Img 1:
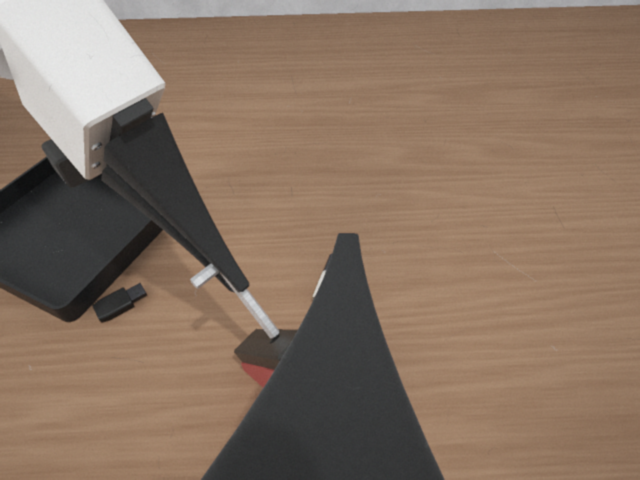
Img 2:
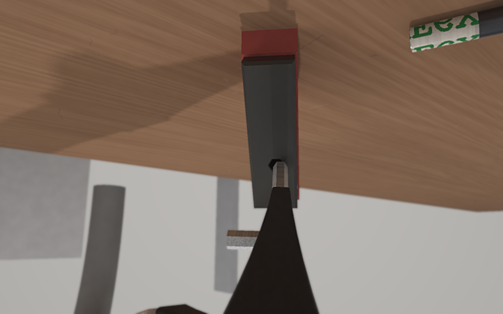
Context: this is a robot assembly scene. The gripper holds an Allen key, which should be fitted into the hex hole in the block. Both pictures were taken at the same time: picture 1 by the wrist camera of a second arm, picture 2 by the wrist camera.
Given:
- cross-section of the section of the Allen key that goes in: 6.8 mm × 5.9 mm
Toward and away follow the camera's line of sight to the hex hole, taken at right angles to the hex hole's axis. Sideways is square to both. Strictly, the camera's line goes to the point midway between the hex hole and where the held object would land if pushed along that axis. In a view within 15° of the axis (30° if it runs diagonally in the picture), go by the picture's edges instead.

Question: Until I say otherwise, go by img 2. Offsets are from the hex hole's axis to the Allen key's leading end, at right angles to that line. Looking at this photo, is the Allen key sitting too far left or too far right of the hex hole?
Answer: It's sitting too far right.
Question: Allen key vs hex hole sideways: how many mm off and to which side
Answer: 2.0 mm, right
